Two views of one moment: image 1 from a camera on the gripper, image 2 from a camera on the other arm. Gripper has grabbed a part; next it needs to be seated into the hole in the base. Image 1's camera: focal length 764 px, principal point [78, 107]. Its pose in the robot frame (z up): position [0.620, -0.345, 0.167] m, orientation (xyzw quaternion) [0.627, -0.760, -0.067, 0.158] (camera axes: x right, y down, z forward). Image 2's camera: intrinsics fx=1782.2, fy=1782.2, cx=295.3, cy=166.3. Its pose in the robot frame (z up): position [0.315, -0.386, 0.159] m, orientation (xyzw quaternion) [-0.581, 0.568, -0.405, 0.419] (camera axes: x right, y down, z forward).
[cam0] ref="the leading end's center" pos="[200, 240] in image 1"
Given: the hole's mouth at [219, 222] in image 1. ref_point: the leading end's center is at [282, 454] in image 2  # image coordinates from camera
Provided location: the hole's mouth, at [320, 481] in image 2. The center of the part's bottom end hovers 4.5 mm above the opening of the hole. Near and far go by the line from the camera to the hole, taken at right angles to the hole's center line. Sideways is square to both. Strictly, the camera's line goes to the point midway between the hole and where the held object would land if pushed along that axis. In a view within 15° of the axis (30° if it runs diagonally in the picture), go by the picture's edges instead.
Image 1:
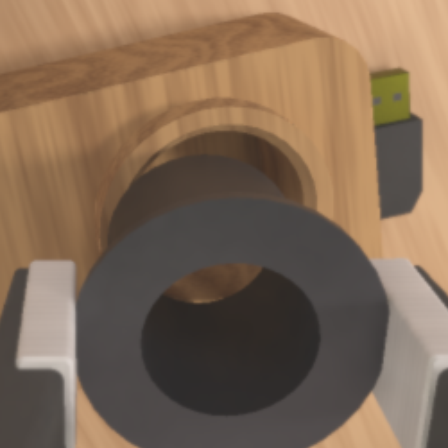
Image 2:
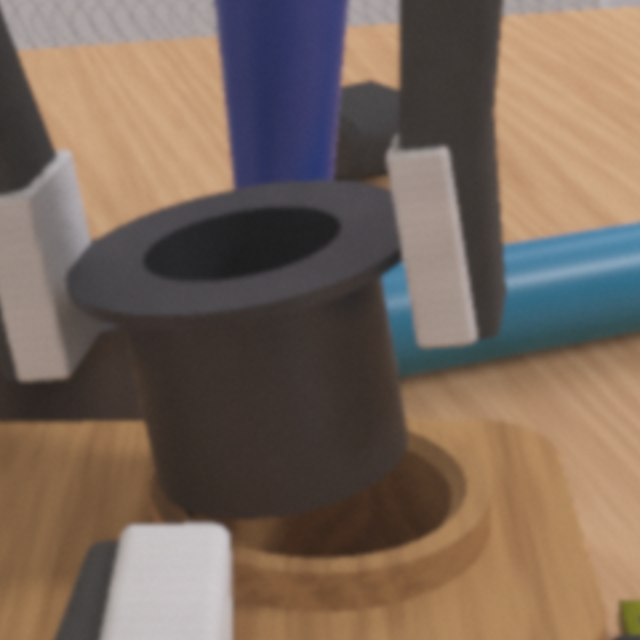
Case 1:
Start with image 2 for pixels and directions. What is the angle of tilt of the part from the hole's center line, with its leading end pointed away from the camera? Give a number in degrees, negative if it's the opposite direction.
-1.3

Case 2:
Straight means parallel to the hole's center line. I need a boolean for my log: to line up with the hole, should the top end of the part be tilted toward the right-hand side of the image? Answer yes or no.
yes

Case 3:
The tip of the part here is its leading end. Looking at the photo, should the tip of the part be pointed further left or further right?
It should be pointed further left.

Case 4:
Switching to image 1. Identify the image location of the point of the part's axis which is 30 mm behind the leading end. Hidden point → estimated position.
[227, 331]

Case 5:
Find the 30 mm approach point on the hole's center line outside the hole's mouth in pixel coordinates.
[278, 303]

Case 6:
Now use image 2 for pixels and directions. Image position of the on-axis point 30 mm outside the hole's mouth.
[320, 289]

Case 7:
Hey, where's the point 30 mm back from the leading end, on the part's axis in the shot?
[245, 261]

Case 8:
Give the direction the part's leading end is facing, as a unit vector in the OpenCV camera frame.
[0.17, 0.94, 0.29]

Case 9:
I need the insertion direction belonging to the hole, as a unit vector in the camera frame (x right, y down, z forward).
[0.01, 0.95, 0.32]

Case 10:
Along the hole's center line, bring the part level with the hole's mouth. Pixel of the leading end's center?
[282, 482]

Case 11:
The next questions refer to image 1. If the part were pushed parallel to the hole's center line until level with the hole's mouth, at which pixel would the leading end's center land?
[193, 230]

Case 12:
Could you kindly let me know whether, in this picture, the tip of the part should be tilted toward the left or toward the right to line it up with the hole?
The tip should be tilted toward the left.

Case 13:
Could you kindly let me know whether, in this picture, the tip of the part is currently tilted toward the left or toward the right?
The tip is tilted toward the right.
